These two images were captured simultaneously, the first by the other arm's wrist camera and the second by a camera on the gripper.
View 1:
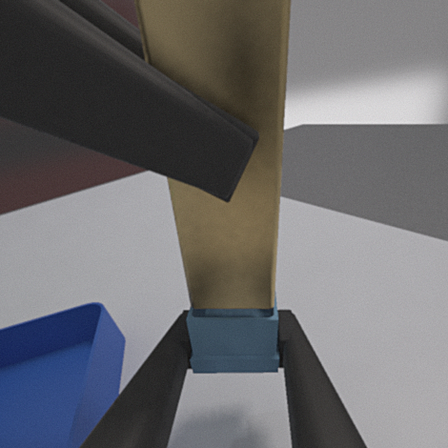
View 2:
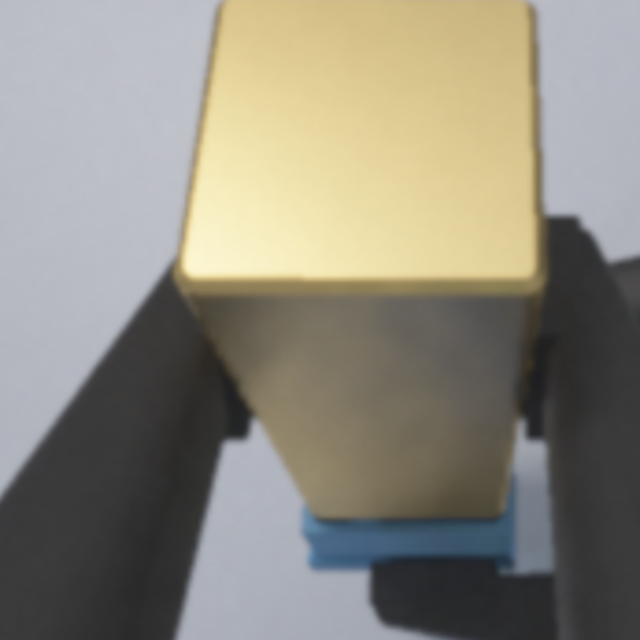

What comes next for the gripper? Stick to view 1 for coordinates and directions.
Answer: It's lined up and straight, so push it straight in.
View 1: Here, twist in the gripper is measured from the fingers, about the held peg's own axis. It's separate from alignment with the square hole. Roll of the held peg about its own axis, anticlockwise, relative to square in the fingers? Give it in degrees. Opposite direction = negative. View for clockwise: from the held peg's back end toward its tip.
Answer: 0
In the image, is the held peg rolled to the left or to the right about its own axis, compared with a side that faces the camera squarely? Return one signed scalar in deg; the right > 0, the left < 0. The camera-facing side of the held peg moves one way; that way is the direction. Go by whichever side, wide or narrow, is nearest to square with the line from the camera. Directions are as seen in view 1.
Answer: -5
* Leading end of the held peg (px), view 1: [235, 285]
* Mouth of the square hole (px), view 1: [235, 291]
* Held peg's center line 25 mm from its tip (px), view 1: [232, 236]
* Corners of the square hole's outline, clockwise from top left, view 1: [203, 271], [270, 271], [274, 317], [190, 317]
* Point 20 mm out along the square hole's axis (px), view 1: [233, 254]
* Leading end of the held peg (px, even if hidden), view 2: [410, 420]
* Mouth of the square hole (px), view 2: [411, 426]
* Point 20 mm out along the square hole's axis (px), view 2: [406, 393]
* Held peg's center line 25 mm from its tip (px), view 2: [404, 378]
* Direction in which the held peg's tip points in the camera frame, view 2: [-0.03, 0.51, 0.86]
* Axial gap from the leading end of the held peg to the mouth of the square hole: 3.7 mm
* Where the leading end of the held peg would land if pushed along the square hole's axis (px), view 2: [411, 426]
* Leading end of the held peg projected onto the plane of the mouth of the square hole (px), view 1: [235, 291]
